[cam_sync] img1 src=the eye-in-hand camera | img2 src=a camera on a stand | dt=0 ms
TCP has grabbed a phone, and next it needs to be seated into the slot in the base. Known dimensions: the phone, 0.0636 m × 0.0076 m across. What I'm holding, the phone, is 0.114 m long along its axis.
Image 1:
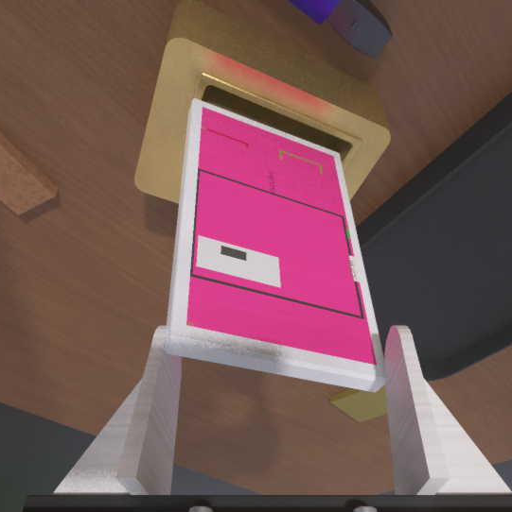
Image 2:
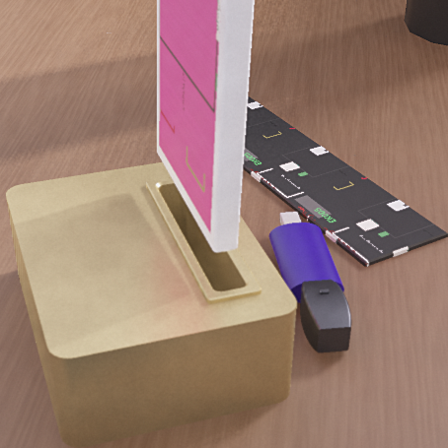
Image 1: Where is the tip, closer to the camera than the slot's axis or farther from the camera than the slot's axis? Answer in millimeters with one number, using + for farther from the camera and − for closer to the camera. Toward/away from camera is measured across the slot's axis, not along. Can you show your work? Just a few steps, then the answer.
Image 1: tip at (267, 134), slot at (279, 127)
Image 2: tip at (193, 198), slot at (198, 230)
Let g be the gap along the axis, d the offset away from image 1's camera, and s the offset to the right in image 1
s ≈ -5.0 mm
In image 1 it looks 2.3 mm out along the axis: 0.51 g + 0.86 d + 0.02 s = 2.3
In image 2 it looks 10.3 mm out along the axis: 0.84 g - 0.36 d - 0.41 s = 10.3
Solving: g = 8.8 mm, d = -2.4 mm
=> -2.4
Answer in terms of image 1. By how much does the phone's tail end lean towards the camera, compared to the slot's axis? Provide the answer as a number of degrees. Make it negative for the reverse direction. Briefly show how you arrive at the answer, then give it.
Tip at (267, 134)
50 mm back along its center line: (273, 214)
If it were straight, that would be at (267, 215)
The difference has a component of 1.5 px closer to the camera
At about 2.29 px/mm, that's 1.5 / 2.29 = 0.7 mm
Its tail end leans asin(0.7 / 50) = 1° that way, so its tip points farther from the camera
=> 1
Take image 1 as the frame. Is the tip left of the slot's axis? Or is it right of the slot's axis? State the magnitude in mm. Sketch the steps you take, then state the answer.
Tip at (267, 134), slot at (279, 127)
Gap along the axis ≈ 8.8 mm
Pushed straight in, it lands at (267, 122)
Its miss has a component of 11.9 px left
Scale that way ≈ 2.39 px/mm
Offset = 11.9 / 2.39 = 5.0 mm
=> 5.0 mm left
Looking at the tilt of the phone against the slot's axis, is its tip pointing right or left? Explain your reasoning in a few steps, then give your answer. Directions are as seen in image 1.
Tip at (267, 134)
50 mm back along its center line: (273, 214)
If it were straight, that would be at (267, 215)
The difference has a component of 5.4 px right
At about 2.89 px/mm, that's 5.4 / 2.89 = 1.9 mm
Its tail end leans asin(1.9 / 50) = 2° that way, so its tip points left
=> Left
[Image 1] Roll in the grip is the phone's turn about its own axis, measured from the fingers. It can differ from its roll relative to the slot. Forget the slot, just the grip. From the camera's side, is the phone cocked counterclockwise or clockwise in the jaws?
clockwise
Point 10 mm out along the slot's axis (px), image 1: (279, 141)
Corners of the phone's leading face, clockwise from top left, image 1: (195, 99), (336, 153), (330, 164), (191, 112)
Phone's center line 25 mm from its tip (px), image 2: (196, 129)
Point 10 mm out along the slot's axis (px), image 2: (198, 203)
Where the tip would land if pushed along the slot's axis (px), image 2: (194, 221)
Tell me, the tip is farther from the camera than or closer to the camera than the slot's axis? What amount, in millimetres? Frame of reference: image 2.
5.4 mm farther
